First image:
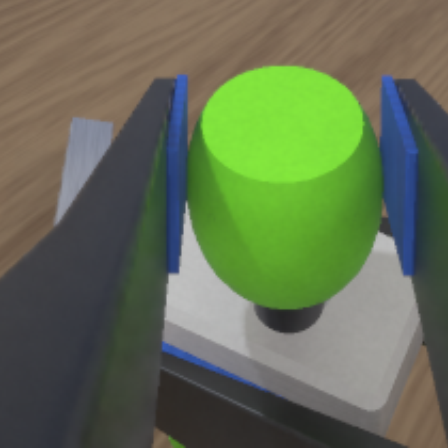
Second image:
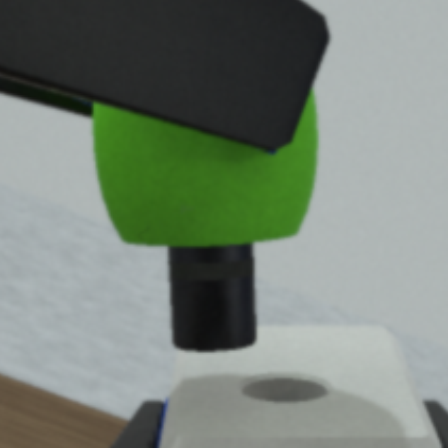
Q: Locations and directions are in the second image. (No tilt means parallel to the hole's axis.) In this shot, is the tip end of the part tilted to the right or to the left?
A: It's tilted to the right.
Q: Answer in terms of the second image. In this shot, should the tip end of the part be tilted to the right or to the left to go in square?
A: It should be tilted to the left.
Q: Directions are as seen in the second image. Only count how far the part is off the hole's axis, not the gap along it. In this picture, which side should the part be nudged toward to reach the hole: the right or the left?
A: It should be nudged toward the right.
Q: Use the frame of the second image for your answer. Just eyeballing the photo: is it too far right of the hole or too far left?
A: It's too far left.
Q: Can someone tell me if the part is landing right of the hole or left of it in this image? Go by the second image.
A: It's landing left of it.
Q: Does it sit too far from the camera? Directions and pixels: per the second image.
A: No.
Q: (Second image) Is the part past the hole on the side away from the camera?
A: No
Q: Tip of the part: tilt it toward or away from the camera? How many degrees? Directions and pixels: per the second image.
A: Away, 5.6°
